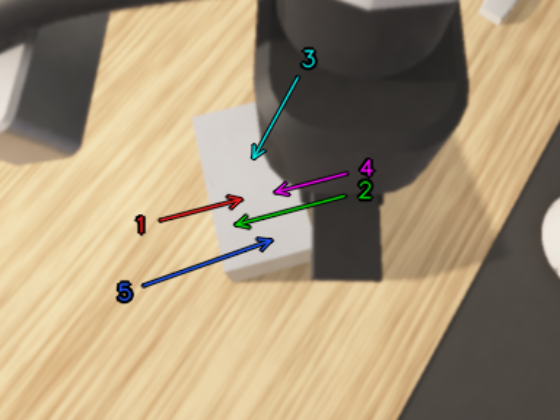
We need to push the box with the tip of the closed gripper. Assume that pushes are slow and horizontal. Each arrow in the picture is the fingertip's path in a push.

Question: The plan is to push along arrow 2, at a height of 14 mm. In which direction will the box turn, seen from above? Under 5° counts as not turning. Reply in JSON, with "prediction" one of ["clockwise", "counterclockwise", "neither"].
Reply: {"prediction": "clockwise"}
